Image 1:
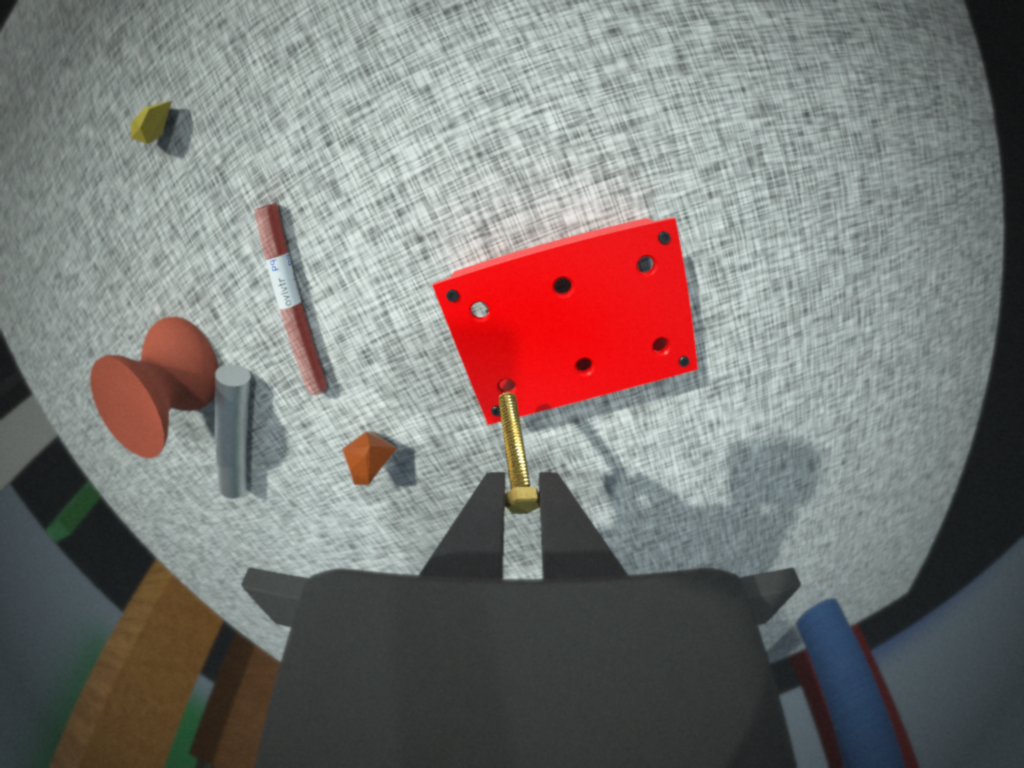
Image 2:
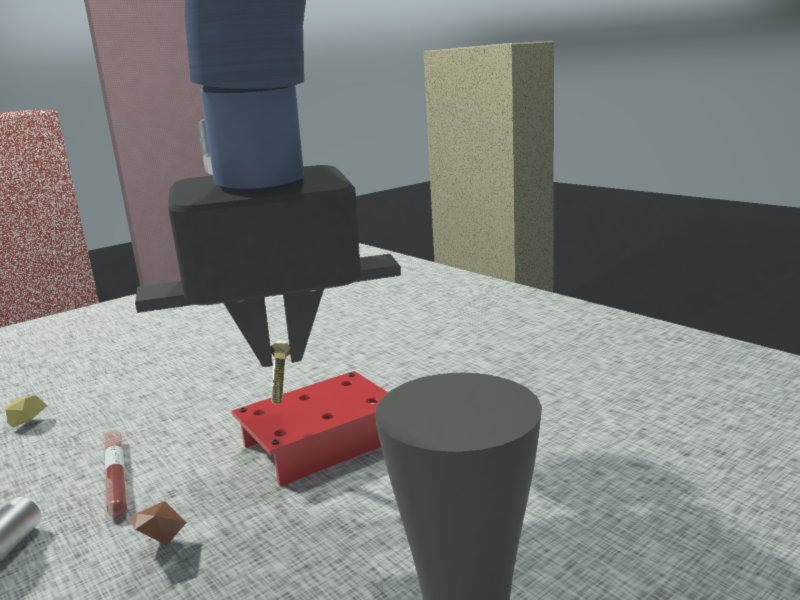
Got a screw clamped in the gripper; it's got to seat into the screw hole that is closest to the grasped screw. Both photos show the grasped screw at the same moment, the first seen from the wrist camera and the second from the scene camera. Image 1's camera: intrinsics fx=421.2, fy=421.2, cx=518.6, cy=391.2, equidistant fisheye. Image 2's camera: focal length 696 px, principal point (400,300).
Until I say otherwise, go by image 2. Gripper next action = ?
Tilt the screw's back end 8 deg to the left and 20 deg away from the viewer, pivoting on its leading end. Move the screw 0.006 m toward the viewer. Then slide it straight in.
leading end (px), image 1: (507,397)
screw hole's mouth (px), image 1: (507,387)
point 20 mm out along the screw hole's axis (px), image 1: (505,416)
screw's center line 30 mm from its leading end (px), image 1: (519,477)
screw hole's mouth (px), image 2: (280,432)
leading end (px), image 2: (276,400)
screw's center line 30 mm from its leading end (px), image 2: (279,360)
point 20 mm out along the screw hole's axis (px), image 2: (276,400)
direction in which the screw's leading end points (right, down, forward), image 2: [-0.16, 0.80, 0.58]
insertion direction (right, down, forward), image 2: [0.07, 0.94, 0.32]
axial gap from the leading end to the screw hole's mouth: 0.017 m
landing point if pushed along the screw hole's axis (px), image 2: (280,428)
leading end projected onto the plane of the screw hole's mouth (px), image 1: (508,374)
